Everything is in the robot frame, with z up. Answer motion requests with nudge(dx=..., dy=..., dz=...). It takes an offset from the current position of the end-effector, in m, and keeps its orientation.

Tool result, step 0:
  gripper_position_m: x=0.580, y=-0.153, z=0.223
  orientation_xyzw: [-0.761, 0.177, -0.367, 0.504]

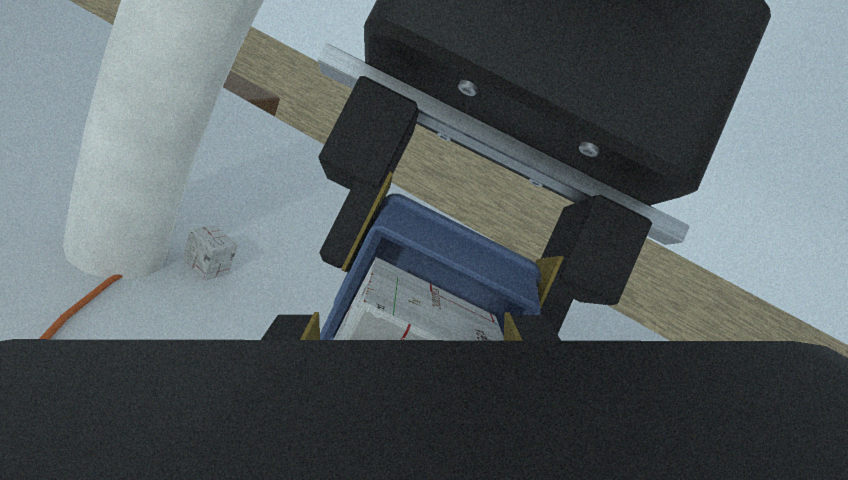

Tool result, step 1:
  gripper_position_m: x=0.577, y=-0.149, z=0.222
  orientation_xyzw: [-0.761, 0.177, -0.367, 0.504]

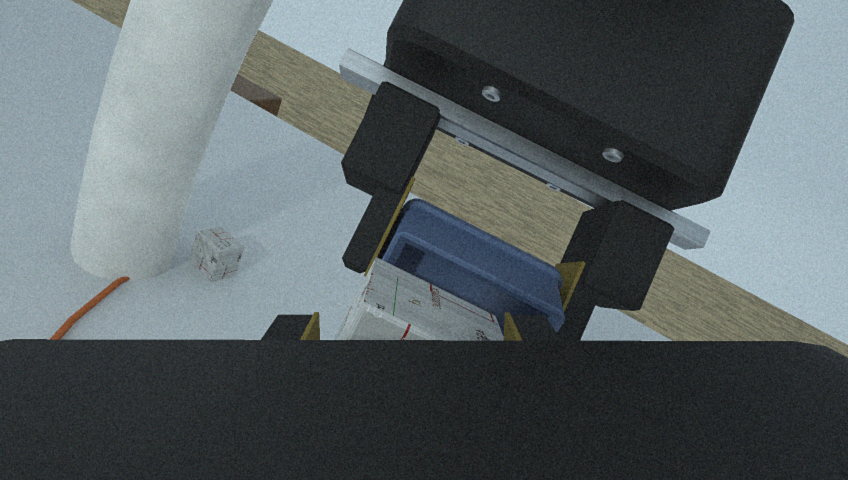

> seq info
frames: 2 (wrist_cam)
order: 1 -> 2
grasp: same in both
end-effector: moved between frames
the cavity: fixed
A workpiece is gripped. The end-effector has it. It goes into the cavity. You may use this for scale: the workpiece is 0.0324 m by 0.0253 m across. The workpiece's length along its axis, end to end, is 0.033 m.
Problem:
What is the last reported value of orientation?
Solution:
[-0.761, 0.177, -0.367, 0.504]
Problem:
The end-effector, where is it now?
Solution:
x=0.577, y=-0.149, z=0.222
